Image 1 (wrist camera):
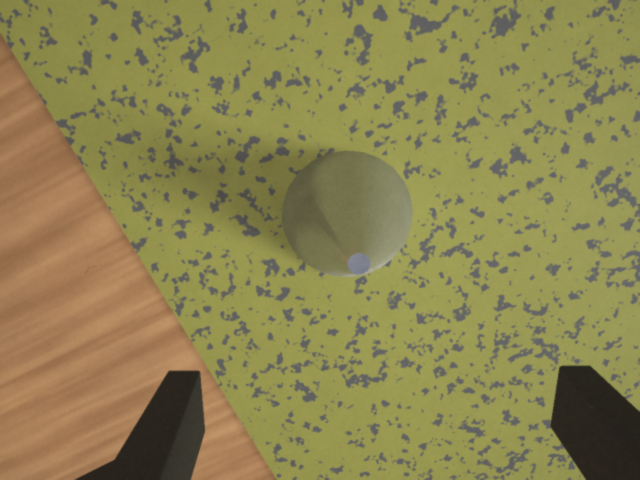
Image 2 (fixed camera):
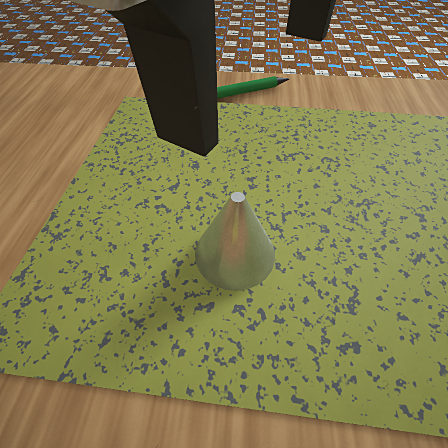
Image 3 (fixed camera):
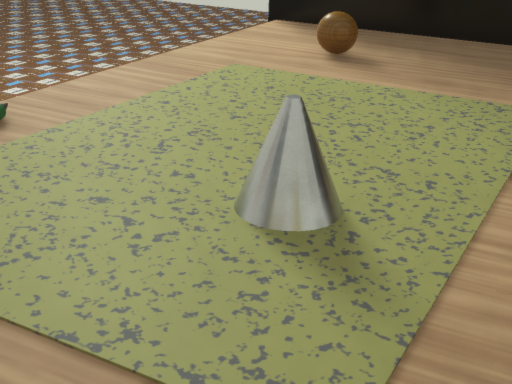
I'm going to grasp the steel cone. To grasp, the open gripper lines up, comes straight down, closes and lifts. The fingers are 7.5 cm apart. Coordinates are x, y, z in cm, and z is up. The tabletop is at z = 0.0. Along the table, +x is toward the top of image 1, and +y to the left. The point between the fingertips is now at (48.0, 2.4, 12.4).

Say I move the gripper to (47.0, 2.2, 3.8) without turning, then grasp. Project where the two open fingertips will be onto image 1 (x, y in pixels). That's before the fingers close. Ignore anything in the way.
(255, 285) and (456, 283)

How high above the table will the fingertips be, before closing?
3.8 cm

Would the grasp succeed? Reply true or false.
false
